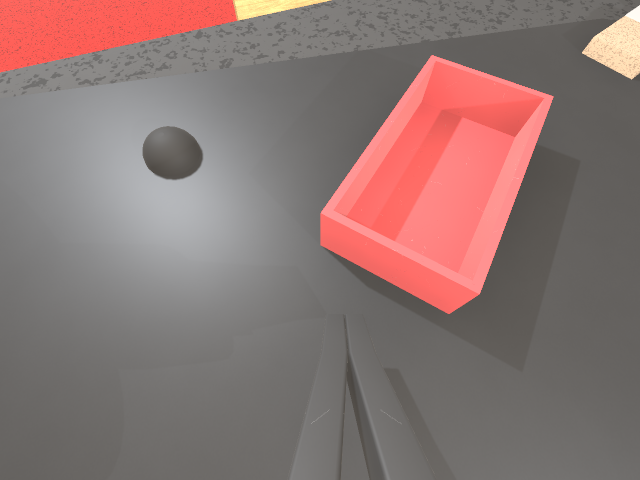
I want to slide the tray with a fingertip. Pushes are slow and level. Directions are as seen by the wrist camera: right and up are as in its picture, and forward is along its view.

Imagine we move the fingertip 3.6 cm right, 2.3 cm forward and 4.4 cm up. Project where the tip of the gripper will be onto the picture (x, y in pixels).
[414, 222]

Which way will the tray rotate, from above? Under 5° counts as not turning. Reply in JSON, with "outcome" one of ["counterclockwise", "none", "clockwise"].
{"outcome": "none"}

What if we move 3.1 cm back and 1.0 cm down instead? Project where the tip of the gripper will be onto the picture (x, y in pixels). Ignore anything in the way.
[351, 389]

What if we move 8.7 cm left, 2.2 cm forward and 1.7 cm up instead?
[159, 278]
